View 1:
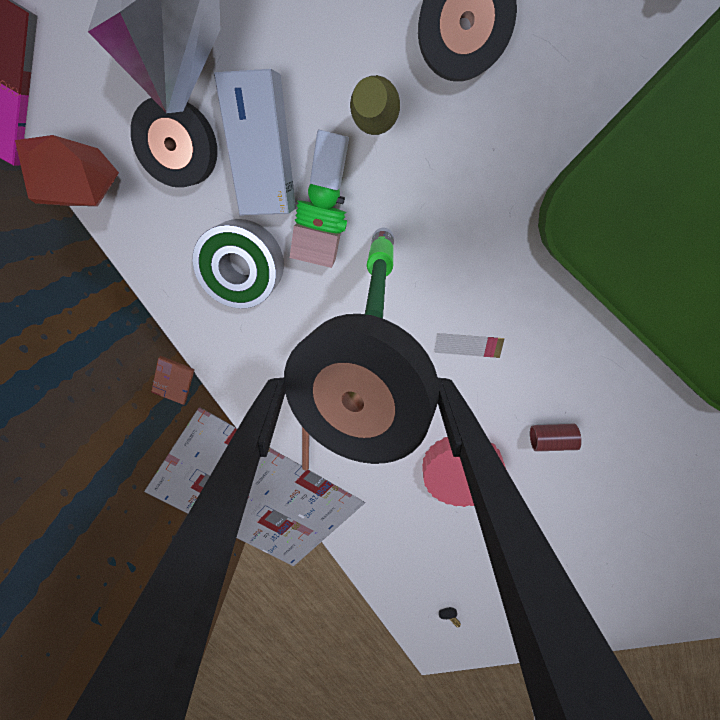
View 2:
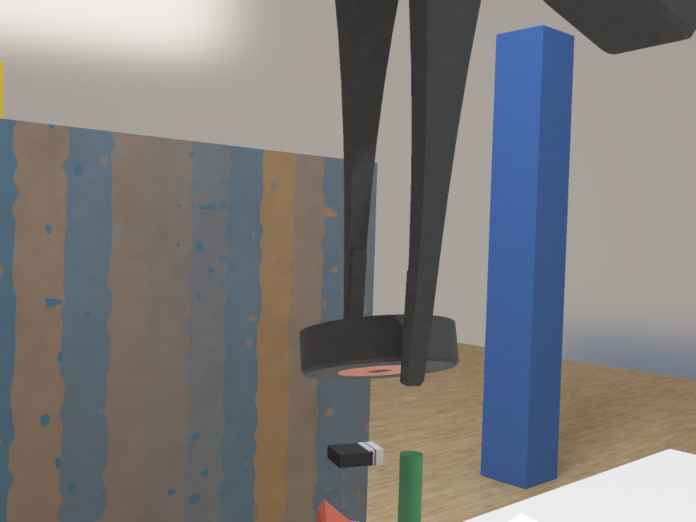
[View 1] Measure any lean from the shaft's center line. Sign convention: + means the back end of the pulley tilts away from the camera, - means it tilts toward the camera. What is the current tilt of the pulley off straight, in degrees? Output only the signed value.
+2
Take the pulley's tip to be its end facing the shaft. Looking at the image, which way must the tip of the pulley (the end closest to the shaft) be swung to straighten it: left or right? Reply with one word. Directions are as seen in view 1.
left
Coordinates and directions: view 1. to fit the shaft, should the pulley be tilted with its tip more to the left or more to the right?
left
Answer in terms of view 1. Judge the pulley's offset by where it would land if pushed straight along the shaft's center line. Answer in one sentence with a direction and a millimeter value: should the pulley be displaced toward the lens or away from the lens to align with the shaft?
It should be displaced 9 mm toward the lens.
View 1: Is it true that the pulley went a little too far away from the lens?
Yes
